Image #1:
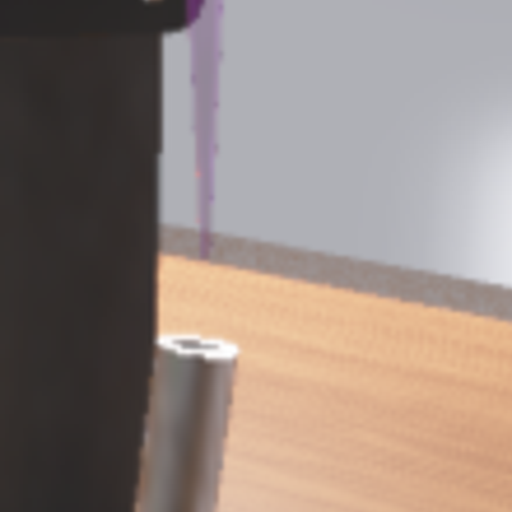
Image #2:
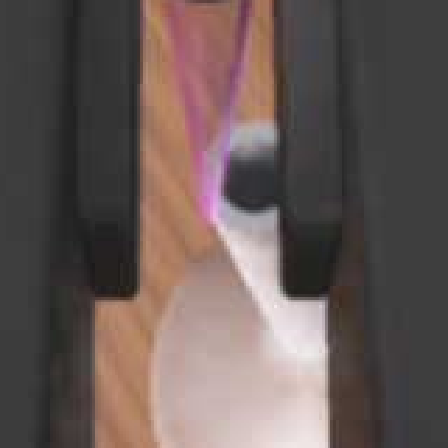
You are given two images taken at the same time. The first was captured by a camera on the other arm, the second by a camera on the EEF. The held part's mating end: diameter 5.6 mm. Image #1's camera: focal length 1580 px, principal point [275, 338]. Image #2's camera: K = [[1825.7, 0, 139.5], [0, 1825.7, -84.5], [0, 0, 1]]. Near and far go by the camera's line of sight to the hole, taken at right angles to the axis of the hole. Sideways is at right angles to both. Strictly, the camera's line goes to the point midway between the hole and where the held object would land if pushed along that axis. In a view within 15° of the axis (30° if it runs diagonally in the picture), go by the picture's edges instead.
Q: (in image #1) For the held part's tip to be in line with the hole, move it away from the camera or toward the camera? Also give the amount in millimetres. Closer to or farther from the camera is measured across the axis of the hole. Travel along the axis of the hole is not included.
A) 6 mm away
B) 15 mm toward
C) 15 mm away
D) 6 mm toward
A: D
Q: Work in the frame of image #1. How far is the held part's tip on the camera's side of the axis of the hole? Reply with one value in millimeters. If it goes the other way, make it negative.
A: -6
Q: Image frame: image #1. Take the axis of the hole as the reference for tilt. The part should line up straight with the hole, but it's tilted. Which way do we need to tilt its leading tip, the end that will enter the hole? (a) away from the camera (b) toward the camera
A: b
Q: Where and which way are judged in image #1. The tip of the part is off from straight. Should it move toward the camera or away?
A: toward
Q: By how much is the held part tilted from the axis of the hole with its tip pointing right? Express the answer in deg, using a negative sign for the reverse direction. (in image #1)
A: +7
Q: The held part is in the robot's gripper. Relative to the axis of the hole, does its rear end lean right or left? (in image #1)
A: left
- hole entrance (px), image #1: [198, 345]
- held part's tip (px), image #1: [205, 257]
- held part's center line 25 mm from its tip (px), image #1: [205, 39]
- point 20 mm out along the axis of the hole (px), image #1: [221, 171]
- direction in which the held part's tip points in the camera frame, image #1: [-0.01, 0.96, 0.26]
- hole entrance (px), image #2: [255, 176]
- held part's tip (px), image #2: [209, 216]
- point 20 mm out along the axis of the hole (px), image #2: [218, 91]
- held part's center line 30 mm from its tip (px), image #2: [207, 66]
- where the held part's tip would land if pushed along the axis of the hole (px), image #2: [227, 249]
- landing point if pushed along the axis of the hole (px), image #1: [194, 335]
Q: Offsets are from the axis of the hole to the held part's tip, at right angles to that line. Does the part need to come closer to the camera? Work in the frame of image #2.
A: No.
